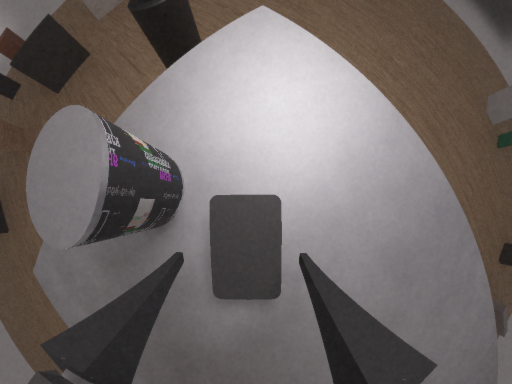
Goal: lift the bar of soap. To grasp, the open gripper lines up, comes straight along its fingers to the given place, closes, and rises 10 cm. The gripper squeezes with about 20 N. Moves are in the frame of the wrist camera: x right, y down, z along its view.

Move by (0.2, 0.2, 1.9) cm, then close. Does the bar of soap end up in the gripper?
Yes

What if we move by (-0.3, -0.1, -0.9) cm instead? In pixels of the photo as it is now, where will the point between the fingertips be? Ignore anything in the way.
(233, 261)

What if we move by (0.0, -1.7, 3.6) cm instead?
(243, 225)

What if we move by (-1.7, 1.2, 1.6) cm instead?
(220, 266)

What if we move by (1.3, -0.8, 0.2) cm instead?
(259, 247)

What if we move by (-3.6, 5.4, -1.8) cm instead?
(190, 333)

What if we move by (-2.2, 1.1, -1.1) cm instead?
(205, 278)

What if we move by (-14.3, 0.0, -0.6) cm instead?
(79, 244)
